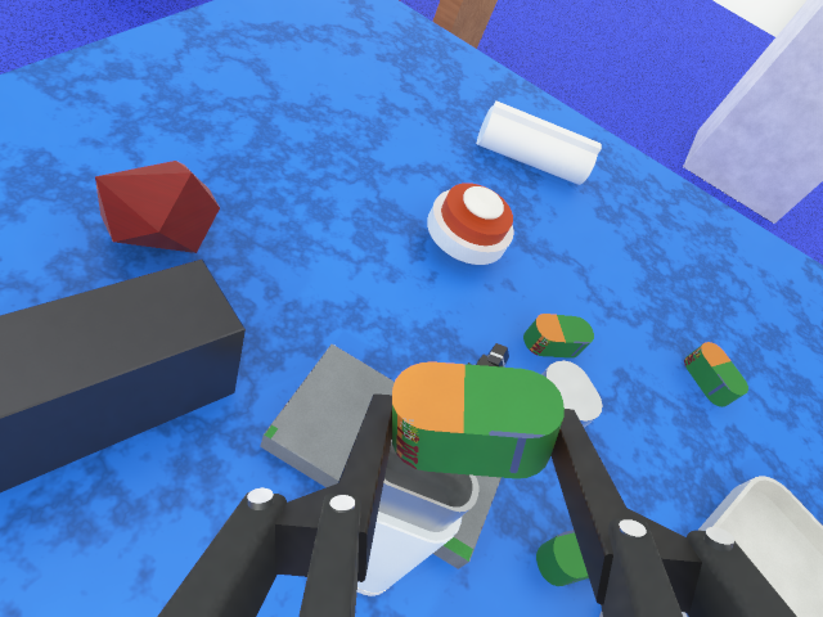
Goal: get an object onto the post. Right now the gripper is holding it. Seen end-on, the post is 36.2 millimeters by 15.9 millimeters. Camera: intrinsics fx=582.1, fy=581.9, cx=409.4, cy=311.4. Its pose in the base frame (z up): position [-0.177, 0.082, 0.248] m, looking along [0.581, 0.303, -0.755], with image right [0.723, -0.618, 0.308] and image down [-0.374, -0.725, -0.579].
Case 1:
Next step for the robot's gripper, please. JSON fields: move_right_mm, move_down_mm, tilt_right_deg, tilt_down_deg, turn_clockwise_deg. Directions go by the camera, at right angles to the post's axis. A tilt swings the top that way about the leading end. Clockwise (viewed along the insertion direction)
{"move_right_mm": -0.1, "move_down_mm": -4.3, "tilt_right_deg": 17, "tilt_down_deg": 9, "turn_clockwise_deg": 9}
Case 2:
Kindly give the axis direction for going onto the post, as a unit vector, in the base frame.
[0.00, 0.00, -1.00]
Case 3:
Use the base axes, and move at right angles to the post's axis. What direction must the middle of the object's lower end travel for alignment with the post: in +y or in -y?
+y
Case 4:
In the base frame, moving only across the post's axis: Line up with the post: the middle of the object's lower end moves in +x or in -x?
+x
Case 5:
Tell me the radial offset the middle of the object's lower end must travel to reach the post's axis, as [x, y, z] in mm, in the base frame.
[2.7, 3.3, 0.0]
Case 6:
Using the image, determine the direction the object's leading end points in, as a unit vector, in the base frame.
[0.11, -0.31, -0.95]
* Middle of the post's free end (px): x=425, y=474
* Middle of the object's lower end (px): x=470, y=440
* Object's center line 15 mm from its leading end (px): x=476, y=404
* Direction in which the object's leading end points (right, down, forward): [-0.02, 0.73, 0.69]
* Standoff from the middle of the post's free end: 3.55 cm
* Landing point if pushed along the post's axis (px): x=426, y=487
